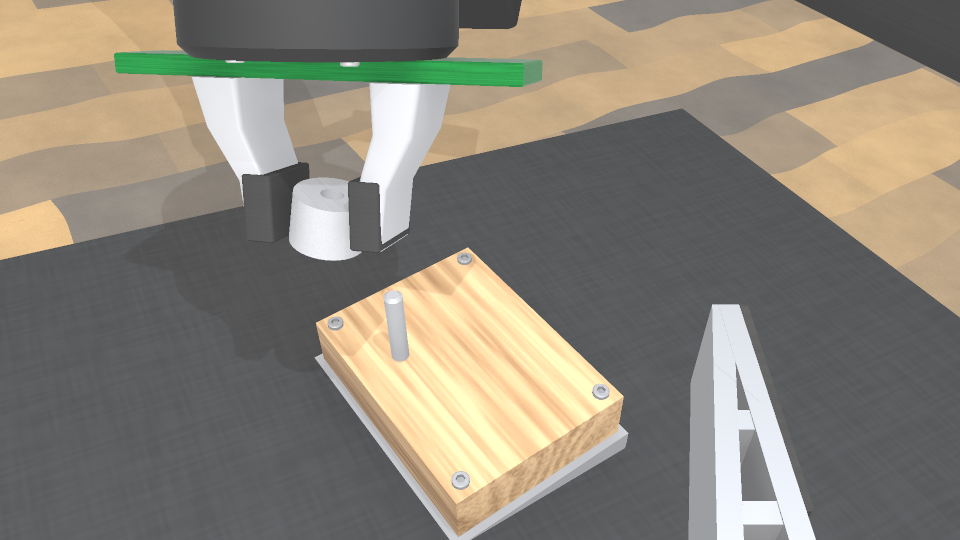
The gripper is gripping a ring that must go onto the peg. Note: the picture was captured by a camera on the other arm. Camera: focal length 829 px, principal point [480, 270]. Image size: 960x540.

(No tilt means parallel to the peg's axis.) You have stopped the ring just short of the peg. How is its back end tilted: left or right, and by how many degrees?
Right, 15°
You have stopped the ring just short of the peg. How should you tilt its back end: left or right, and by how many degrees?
Left, 15°
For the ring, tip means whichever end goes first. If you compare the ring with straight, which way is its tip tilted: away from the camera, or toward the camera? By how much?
Toward the camera, 12 degrees
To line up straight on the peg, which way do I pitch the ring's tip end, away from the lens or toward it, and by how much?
Away from the lens, 12°
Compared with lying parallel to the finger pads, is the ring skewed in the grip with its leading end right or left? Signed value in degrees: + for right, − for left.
-13
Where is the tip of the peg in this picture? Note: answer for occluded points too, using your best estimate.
[392, 294]
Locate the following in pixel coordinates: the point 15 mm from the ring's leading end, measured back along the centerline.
[331, 198]
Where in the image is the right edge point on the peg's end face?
[398, 293]
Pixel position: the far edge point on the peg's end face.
[391, 290]
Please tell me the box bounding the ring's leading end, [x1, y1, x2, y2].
[288, 224, 364, 261]
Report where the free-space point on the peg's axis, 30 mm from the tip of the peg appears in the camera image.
[383, 226]
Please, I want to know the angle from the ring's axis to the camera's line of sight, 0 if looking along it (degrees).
61°
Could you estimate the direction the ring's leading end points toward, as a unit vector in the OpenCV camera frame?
[-0.19, 0.85, 0.49]
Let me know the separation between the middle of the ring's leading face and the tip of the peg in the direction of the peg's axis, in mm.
24 mm
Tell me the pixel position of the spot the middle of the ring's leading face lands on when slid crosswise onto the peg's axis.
[385, 240]
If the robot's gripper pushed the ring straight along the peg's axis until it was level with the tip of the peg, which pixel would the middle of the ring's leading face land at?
[337, 296]
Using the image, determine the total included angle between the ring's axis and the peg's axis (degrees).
19°
